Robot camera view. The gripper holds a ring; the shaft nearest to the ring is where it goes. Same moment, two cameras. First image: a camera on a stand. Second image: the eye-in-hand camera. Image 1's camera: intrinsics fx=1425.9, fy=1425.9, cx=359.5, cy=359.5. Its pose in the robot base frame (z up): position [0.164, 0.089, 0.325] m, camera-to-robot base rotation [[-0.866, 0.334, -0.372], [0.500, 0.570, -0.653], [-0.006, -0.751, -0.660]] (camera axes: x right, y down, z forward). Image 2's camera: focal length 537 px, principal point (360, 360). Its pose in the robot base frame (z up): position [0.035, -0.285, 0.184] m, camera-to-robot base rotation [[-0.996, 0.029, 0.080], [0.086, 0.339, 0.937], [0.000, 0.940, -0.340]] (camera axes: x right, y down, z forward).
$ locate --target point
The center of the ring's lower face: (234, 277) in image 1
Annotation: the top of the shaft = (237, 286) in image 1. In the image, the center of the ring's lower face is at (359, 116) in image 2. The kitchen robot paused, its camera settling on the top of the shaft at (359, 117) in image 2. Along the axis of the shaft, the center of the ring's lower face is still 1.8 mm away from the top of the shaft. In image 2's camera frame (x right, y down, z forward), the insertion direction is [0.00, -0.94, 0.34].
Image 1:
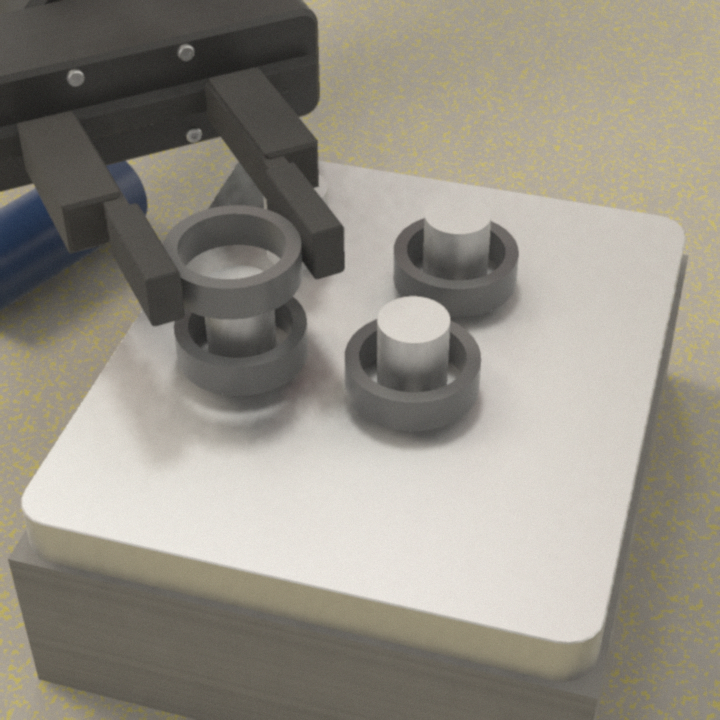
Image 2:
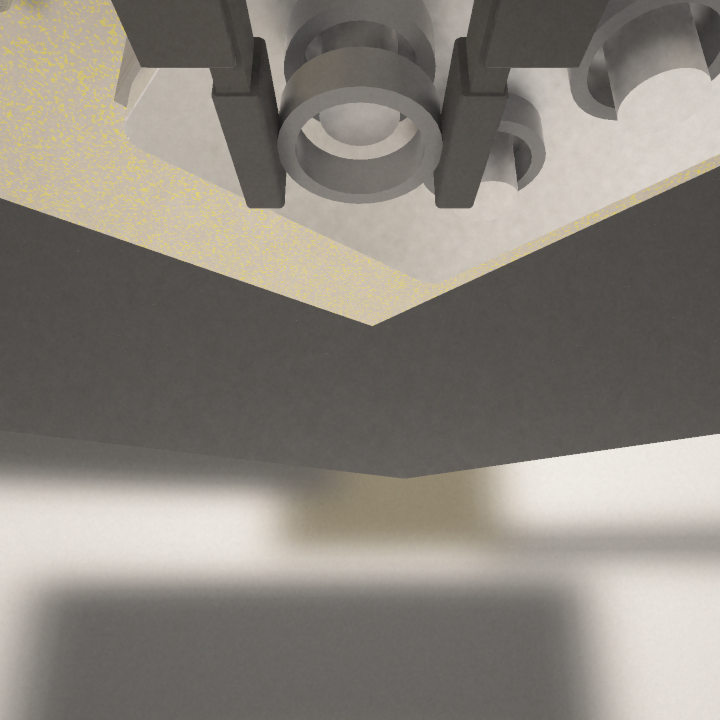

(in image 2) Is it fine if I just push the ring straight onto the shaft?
Yes. It's lined up and straight, so slide it straight on.
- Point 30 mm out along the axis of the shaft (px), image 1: (230, 193)
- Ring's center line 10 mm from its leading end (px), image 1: (232, 247)
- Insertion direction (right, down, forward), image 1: [0.01, 0.75, 0.66]
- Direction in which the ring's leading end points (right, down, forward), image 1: [0.01, 0.75, 0.66]
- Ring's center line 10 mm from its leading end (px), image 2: (359, 151)
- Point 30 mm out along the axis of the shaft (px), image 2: (359, 227)
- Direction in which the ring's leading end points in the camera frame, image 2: [0.00, -0.94, 0.34]
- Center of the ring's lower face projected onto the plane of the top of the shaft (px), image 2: (359, 110)
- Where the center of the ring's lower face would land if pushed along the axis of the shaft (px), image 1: (234, 282)
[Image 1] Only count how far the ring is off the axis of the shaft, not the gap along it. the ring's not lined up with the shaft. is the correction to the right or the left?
to the right
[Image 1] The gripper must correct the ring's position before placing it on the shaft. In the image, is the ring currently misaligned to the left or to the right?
To the left
